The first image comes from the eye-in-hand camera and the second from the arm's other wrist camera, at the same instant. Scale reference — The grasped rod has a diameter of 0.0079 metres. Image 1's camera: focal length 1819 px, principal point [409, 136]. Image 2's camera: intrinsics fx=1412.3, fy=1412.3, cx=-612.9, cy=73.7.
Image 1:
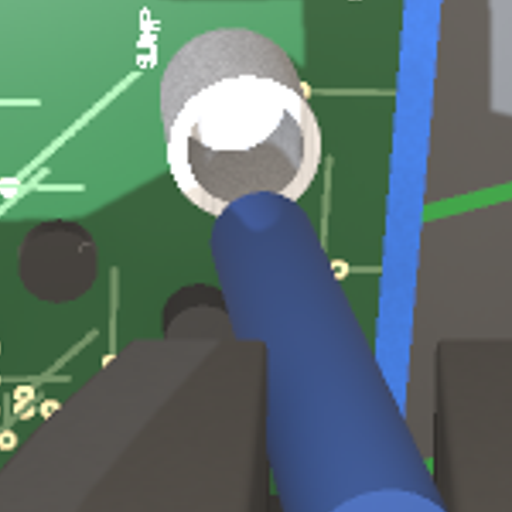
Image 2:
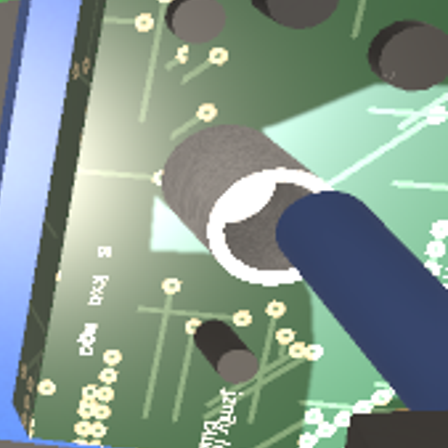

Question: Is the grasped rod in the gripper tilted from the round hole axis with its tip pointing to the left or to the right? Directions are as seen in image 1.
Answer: left

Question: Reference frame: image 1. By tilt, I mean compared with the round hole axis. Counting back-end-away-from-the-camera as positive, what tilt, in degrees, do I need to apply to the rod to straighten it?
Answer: 6 degrees

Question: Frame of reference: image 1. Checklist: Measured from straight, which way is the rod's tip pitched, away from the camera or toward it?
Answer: The tip is pitched 6° away from the camera.

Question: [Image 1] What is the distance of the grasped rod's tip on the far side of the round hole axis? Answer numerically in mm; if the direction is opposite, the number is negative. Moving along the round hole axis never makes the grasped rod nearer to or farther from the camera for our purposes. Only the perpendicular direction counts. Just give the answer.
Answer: 3.8
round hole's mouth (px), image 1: [245, 149]
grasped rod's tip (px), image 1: [262, 241]
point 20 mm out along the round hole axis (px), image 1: [273, 247]
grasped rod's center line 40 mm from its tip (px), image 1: [341, 454]
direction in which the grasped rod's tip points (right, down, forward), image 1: [-0.19, -0.24, 0.95]
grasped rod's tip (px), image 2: [323, 229]
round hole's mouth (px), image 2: [276, 227]
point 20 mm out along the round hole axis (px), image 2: [373, 317]
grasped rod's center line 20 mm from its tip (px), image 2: [431, 351]
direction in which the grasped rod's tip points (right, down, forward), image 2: [0.18, -0.37, 0.91]
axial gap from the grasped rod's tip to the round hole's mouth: 9.9 mm
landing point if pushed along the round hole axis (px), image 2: [278, 190]
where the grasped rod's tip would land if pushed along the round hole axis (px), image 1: [249, 193]
